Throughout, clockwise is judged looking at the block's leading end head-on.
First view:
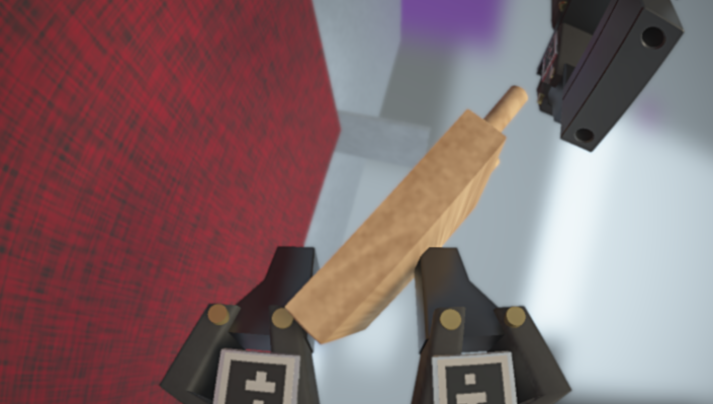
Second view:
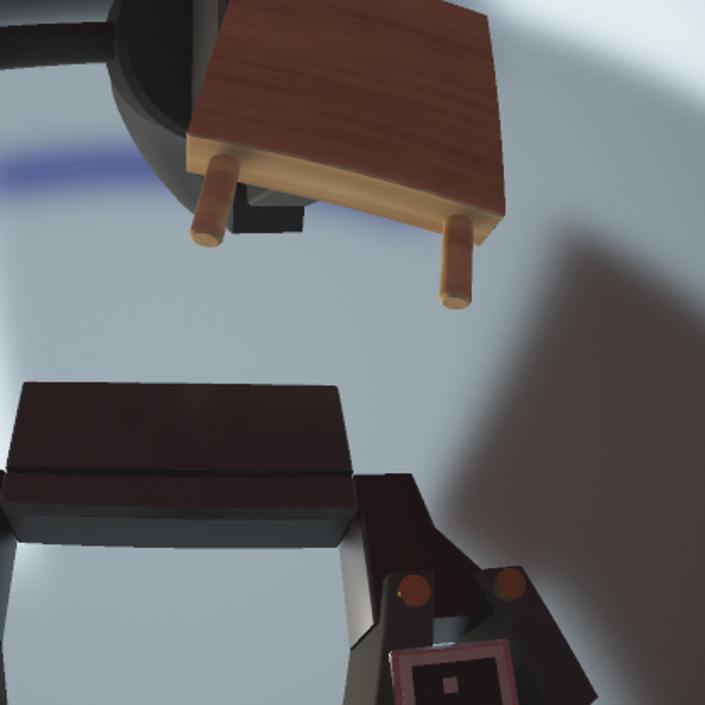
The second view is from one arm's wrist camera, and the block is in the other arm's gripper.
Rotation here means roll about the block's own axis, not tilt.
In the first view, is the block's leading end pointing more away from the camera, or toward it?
Away

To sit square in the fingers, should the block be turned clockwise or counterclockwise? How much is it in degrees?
12° counterclockwise

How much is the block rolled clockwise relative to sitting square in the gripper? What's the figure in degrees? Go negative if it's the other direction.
12

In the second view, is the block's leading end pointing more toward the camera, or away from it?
Toward
